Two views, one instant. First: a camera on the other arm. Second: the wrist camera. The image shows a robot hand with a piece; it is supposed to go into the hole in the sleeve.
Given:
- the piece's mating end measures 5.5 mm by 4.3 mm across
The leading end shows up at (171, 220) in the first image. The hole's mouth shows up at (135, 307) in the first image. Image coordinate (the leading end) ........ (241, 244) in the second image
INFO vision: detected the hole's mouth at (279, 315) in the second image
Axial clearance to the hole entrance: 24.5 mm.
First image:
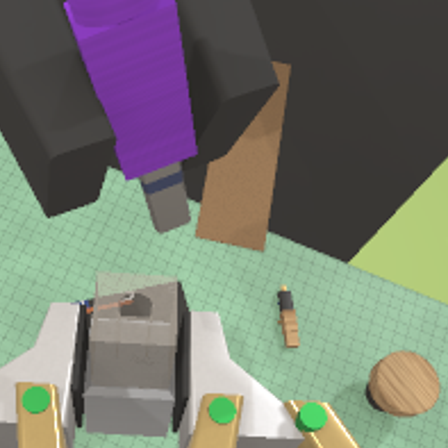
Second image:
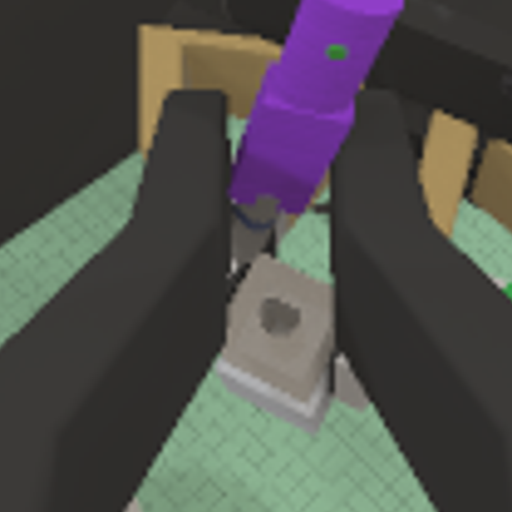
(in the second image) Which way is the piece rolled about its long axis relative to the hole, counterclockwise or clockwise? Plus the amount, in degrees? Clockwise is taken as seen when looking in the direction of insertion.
Counterclockwise, 20.5°
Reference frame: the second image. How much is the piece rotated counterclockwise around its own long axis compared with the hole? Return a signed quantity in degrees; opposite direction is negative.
+20.5
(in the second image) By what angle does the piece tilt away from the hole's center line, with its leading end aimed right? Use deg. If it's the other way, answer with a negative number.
-17.0
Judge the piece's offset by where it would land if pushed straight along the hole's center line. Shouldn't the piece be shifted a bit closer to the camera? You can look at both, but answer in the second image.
Yes
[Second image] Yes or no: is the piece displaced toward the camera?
No
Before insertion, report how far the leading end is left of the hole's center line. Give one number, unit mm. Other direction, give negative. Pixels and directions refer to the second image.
+2
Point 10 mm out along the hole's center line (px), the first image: (138, 273)
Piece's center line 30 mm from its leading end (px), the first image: (133, 65)
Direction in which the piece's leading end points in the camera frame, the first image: [0.15, 0.37, 0.92]
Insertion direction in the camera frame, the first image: [-0.06, 0.55, 0.83]
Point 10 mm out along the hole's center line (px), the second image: (274, 296)
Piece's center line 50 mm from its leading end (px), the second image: (345, 16)
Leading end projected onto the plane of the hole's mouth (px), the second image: (257, 297)
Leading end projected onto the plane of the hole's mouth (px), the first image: (159, 313)
